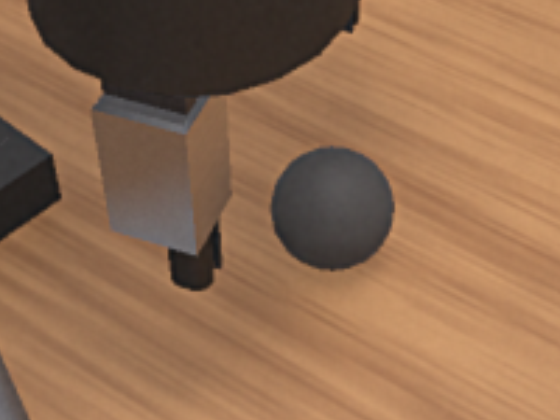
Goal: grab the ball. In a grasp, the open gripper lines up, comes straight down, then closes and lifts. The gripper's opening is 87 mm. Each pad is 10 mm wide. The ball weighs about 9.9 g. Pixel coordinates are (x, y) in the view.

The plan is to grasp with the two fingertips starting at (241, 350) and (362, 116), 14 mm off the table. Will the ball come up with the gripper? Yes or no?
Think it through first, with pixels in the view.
Way in: clear.
The fingers overlap it by 17 mm from their tips.
Width at the pads: 31 mm
Once gripped, the pads press on it head-on.
Weight: about 9.9 g
Center of mass: (332, 208), 5 mm horizontally from the middle of where it's gripped
The pads can hold that.
Answer: Yes
